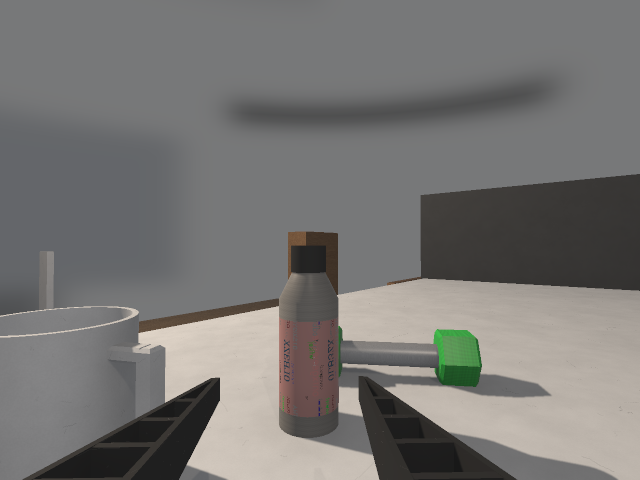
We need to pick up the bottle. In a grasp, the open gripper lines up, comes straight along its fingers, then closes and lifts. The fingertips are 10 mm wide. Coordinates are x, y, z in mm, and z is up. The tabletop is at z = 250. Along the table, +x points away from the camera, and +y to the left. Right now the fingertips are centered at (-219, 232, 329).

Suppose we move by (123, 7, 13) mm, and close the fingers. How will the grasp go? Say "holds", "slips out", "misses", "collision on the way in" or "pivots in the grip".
collision on the way in

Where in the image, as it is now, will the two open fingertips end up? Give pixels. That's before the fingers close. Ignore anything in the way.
(256, 308) and (331, 307)

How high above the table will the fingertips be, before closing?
91 mm
